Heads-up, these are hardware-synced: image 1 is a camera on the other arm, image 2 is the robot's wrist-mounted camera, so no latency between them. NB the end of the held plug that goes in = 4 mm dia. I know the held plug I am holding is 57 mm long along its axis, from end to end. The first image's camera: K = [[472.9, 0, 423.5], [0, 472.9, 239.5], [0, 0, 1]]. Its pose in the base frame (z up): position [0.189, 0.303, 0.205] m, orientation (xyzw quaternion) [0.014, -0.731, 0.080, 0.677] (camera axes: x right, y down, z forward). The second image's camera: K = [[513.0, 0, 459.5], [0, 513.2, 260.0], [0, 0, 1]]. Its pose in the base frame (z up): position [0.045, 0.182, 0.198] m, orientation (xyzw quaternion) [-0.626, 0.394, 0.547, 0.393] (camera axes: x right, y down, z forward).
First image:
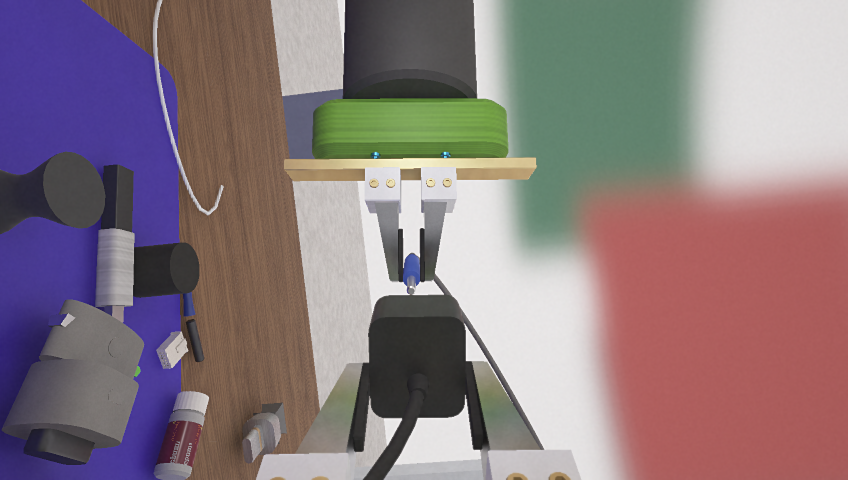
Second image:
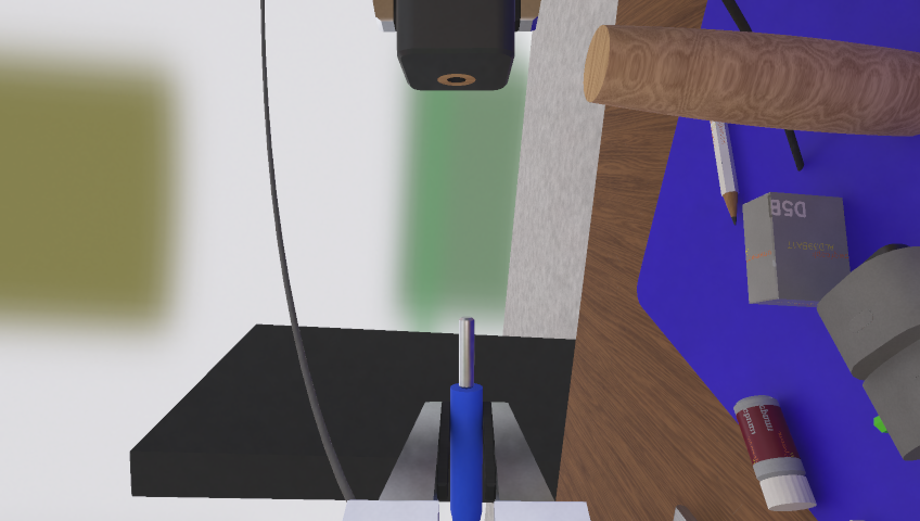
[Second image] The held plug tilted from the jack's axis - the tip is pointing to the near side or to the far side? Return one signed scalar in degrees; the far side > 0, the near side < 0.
0
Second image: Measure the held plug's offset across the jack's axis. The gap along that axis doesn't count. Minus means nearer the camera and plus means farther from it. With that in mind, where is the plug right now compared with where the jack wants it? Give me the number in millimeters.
-1 mm
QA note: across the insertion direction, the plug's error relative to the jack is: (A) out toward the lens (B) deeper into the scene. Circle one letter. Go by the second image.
A
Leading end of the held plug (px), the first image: (411, 290)
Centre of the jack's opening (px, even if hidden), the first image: (417, 353)
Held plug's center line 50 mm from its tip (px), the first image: (411, 262)
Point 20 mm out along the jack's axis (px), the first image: (417, 328)
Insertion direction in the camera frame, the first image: [0.02, 0.21, -0.98]
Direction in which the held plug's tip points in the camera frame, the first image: [0.02, 0.21, -0.98]
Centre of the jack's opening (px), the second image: (456, 79)
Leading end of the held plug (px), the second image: (466, 317)
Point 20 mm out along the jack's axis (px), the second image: (456, 160)
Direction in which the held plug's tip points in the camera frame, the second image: [0.00, -1.00, -0.05]
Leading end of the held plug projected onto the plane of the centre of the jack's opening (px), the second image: (466, 78)
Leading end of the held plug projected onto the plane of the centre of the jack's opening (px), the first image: (409, 350)
